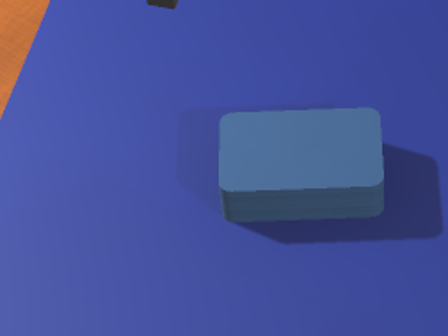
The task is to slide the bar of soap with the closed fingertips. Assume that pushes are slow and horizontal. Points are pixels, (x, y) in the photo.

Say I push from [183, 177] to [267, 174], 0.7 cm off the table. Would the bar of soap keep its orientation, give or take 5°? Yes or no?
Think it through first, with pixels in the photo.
In the photo, it goes mostly right.
The center of mass is at [301, 164]. Projected to the push's height, it's at [302, 172].
The push's line passes through the center of mass.
Pushing right, through the center of mass, slides it with almost no turn.
Answer: Yes
